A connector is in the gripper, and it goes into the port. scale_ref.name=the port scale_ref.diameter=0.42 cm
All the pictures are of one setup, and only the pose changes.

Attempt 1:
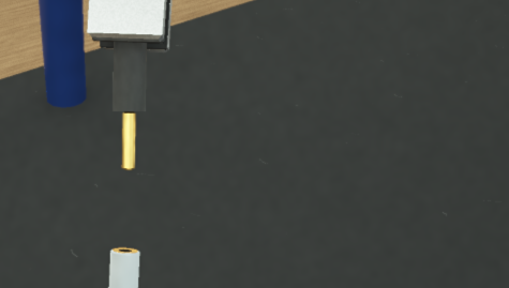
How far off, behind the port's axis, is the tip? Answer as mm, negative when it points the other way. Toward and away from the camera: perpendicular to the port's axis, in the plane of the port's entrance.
+2.9
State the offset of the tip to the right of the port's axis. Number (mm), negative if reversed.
-0.3
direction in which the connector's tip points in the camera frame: [-0.01, 0.99, 0.12]

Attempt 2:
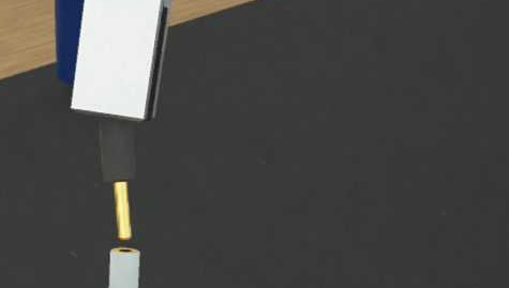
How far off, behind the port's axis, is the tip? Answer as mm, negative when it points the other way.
-1.8
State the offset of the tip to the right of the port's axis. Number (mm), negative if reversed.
-0.2
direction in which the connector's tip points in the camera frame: [0.09, 1.00, -0.02]

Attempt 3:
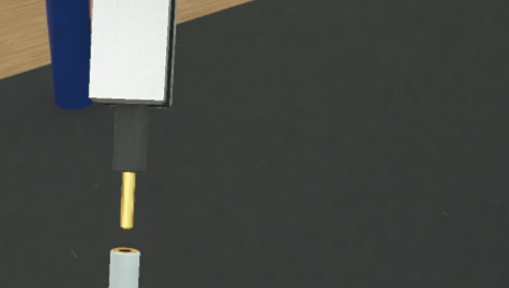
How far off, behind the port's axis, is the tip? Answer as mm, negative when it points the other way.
0.0
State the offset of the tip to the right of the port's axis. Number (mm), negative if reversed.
0.0
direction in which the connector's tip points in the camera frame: [-0.05, 1.00, 0.08]

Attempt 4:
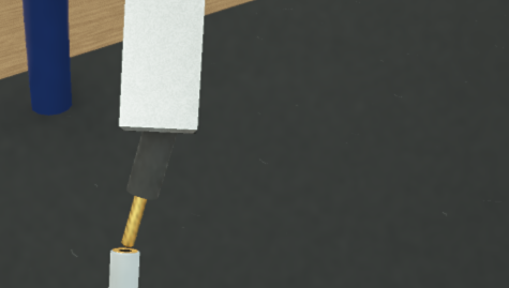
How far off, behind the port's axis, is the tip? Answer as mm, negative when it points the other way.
+4.0
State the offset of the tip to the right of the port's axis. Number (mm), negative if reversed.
+0.5
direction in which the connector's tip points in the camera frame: [-0.25, 0.92, 0.29]

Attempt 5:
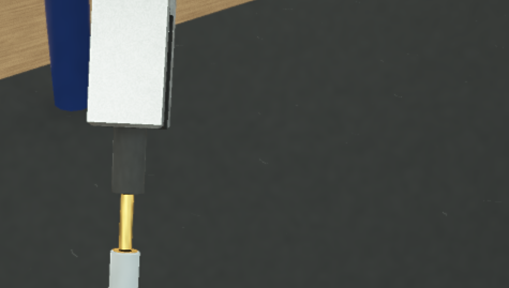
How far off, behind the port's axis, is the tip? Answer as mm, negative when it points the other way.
0.0
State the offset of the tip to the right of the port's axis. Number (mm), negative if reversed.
-0.1
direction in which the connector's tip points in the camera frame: [-0.04, 1.00, 0.08]

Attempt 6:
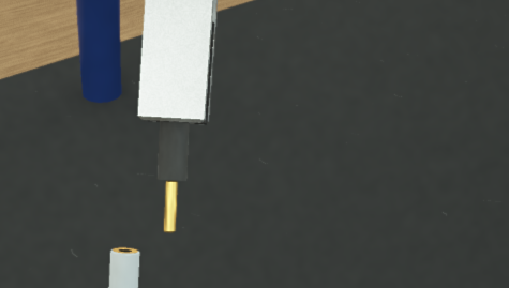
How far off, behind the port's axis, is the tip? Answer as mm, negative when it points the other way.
+20.6
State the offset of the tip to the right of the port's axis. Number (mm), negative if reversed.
+14.0
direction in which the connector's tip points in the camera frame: [-0.04, 1.00, 0.03]
